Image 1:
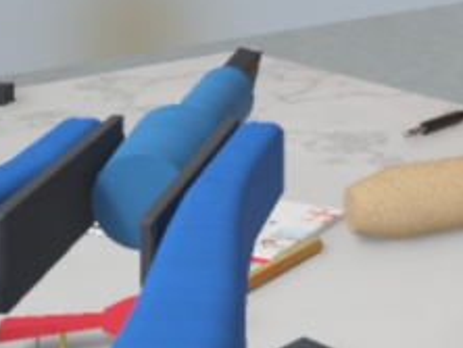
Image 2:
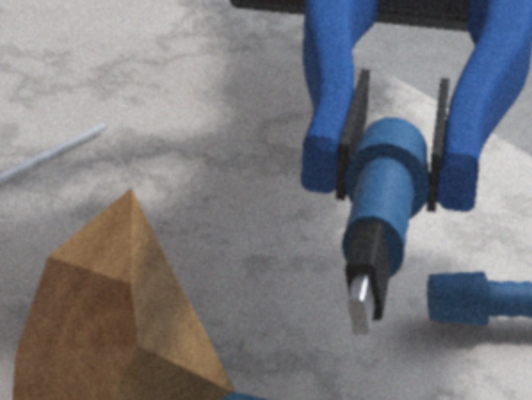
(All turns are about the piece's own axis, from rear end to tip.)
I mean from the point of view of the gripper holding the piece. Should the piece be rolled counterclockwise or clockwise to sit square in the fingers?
counterclockwise

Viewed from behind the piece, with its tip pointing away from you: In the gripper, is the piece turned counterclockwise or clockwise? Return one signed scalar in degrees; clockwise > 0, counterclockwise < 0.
+13

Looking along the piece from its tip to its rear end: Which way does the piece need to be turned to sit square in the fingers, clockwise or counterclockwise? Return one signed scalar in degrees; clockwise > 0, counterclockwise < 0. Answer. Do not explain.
+13

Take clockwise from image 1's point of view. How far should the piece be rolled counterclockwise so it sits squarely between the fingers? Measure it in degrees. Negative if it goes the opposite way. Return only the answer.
+13
